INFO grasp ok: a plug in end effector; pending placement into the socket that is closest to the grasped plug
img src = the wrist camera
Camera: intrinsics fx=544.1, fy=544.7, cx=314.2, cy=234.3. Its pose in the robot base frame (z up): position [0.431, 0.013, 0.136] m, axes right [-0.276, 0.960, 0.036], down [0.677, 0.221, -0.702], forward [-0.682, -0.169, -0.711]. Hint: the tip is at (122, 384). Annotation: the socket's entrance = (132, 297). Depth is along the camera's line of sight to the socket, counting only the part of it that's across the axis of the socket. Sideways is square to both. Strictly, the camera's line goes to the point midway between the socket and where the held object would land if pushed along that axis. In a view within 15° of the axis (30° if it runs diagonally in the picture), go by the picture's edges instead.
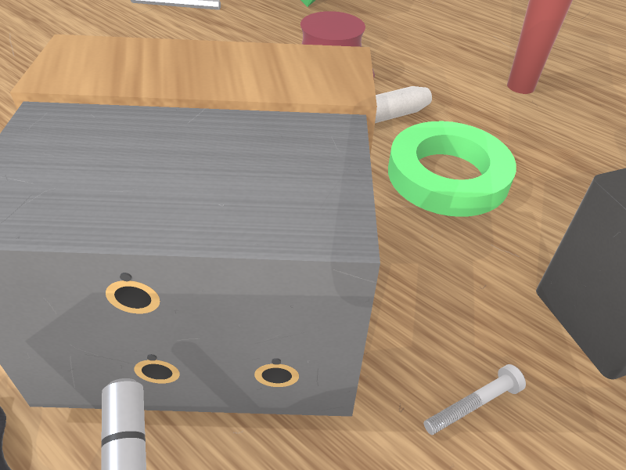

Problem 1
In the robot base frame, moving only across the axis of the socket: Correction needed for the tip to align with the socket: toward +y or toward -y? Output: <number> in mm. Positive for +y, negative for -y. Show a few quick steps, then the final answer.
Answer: Move to the right ≈ -2.6 mm, along [-0.25, 0.90, -0.35]
Move further from the camera ≈ 1.8 mm, along [0.09, -0.34, -0.94]
y: -2.6 × 0.9 + 1.8 × -0.34 = -3.0 mm
So: -3.0
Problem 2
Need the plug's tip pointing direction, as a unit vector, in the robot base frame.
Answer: [-0.87, -0.49, 0.11]
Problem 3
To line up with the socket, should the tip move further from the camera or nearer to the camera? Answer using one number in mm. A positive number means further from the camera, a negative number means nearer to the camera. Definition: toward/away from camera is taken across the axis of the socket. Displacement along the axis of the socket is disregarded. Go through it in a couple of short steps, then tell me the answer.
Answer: Tip at (122, 384), socket at (132, 297)
Gap along the axis ≈ 18.4 mm
Pushed straight in, it lands at (148, 295)
Its miss has a component of 5.7 px nearer to the camera
Scale that way ≈ 3.17 px/mm
Offset = 5.7 / 3.17 = 1.8 mm
So: 1.8
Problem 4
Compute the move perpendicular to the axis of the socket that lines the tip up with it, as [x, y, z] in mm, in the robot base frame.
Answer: [0.8, -2.9, -0.8]
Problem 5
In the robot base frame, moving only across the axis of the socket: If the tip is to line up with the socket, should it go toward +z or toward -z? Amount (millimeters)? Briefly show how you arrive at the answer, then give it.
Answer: Move to the right ≈ -2.6 mm, along [-0.25, 0.90, -0.35]
Move further from the camera ≈ 1.8 mm, along [0.09, -0.34, -0.94]
z: -2.6 × -0.35 + 1.8 × -0.94 = -0.8 mm
So: -z, 0.8 mm
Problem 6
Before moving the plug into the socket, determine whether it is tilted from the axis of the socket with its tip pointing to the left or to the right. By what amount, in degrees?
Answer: left, 15 degrees
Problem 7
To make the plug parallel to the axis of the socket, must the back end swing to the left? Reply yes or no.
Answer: yes
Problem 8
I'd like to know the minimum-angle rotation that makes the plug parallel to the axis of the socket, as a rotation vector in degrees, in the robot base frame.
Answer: [2, -6, -14]
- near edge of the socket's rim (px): (135, 287)
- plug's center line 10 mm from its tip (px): (123, 445)
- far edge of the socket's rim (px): (130, 307)
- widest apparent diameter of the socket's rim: 37 px
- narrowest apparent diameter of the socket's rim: 21 px
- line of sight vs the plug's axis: 65 degrees
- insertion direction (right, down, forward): [0.01, -0.71, 0.70]
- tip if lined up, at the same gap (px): (105, 386)
